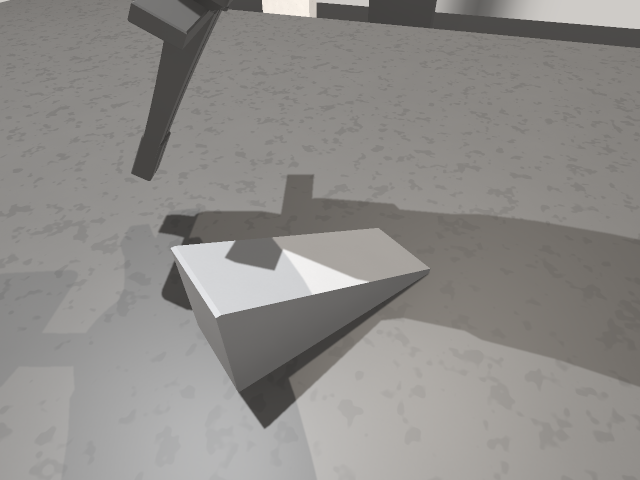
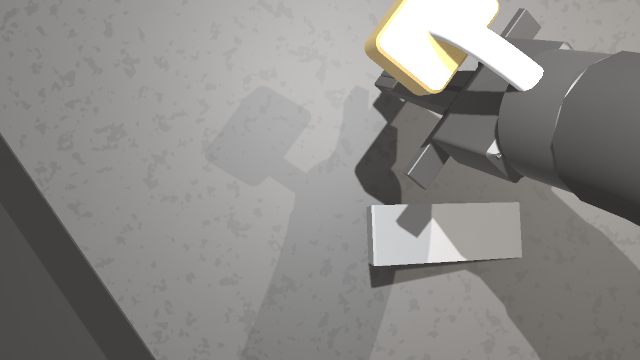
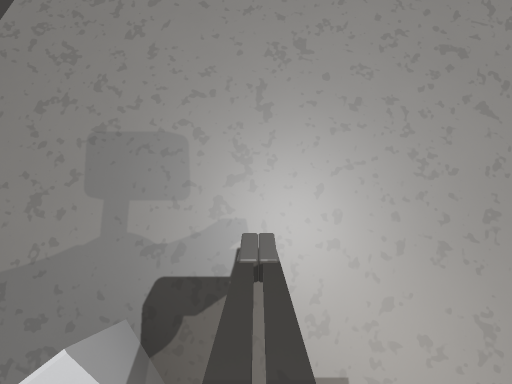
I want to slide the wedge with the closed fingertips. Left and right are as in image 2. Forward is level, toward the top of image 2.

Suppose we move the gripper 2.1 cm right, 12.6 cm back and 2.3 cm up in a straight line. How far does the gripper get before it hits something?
All the way
